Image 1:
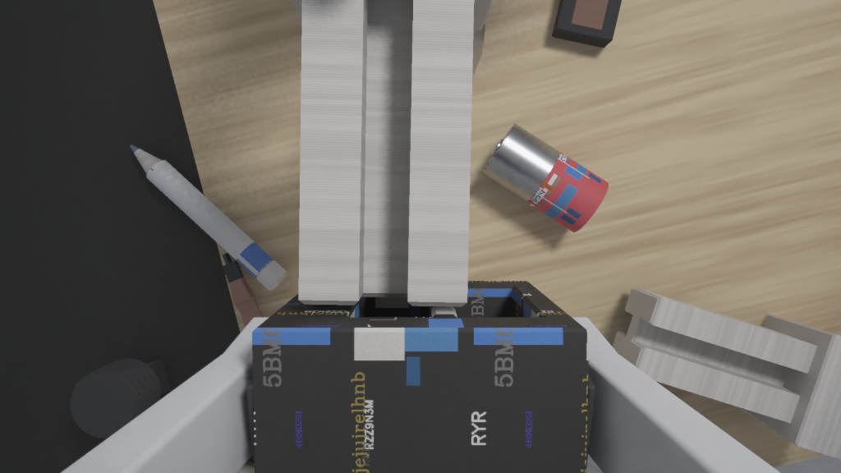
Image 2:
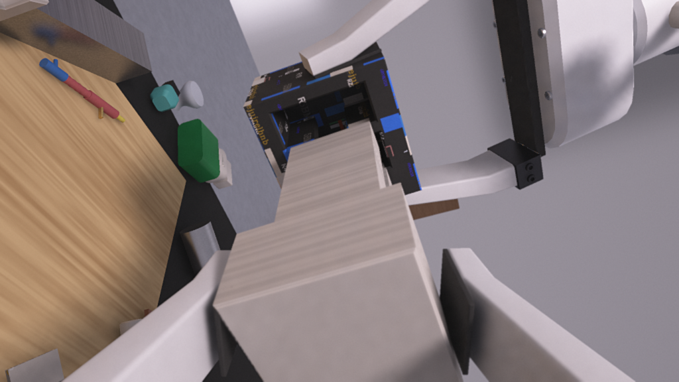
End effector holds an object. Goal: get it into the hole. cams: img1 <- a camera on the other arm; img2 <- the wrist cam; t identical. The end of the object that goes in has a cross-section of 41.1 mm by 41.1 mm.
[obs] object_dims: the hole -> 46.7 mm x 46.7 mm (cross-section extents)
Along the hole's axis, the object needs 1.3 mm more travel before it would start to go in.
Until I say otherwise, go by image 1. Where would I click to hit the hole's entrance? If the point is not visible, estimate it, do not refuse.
(441, 298)

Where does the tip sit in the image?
(385, 294)

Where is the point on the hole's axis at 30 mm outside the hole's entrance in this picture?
(442, 191)

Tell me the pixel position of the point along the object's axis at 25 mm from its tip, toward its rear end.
(387, 205)

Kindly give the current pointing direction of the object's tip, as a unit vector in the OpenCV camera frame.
[-0.02, 1.00, 0.04]

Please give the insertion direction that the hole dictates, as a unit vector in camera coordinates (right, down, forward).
[0.00, 1.00, 0.07]

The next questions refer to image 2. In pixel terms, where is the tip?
(343, 168)

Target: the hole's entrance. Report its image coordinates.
(332, 141)

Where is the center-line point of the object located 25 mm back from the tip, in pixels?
(344, 193)

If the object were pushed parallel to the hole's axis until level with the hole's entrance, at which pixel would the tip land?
(343, 167)

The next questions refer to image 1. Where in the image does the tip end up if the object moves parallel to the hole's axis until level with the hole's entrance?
(385, 299)

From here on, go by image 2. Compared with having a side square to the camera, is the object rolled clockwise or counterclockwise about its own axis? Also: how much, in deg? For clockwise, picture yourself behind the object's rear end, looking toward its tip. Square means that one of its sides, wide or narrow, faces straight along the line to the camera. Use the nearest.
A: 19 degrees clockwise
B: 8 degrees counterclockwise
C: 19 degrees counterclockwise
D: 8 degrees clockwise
C

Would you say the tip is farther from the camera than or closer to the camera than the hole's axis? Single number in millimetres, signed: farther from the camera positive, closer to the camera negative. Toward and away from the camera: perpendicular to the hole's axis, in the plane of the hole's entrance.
+15.0

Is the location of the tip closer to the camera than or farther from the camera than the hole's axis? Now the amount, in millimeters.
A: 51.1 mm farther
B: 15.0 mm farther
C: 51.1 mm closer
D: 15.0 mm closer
B

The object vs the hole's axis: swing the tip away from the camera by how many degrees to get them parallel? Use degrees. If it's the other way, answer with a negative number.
-1

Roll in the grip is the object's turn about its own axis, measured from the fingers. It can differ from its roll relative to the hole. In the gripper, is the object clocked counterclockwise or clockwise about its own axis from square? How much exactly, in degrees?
19 degrees counterclockwise

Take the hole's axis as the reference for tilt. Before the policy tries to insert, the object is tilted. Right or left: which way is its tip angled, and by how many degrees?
Right, 2 degrees

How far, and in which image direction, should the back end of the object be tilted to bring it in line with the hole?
2° to the right

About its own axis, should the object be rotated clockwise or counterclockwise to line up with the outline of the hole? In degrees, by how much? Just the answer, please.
2 degrees clockwise

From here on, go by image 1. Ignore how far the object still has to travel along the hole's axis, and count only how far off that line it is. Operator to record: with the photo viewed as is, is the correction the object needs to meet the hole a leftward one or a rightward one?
Rightward

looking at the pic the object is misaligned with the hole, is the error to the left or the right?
to the left
